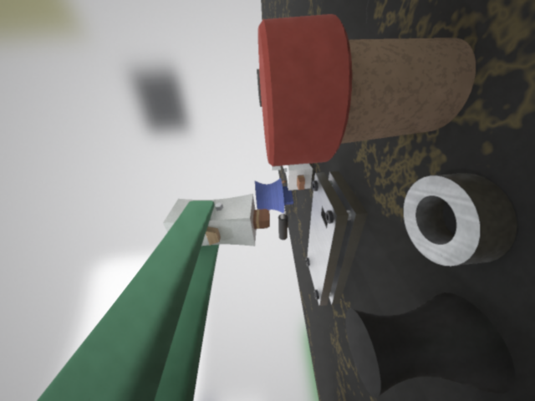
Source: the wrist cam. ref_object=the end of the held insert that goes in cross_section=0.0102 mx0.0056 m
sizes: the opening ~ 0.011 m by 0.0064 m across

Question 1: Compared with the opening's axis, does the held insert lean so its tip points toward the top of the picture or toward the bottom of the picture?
Down

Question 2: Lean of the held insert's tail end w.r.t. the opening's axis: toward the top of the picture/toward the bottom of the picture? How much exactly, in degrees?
2° up

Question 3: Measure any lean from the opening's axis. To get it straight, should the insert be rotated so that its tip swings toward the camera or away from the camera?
Away from the camera

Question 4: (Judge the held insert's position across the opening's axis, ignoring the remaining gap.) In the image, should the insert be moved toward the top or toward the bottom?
Bottom

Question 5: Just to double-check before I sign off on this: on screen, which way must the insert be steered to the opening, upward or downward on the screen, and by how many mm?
Downward, 2.2 mm

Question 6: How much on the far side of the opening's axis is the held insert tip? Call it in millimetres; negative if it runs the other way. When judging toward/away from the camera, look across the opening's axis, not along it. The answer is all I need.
0.6
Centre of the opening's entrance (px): (324, 217)
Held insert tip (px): (269, 218)
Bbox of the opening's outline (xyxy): [321, 206, 328, 228]
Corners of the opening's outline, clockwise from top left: (322, 206), (328, 219), (326, 228), (321, 214)
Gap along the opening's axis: 30.0 mm
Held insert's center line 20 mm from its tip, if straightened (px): (233, 221)
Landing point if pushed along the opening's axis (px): (323, 213)
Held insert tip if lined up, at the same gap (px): (270, 222)
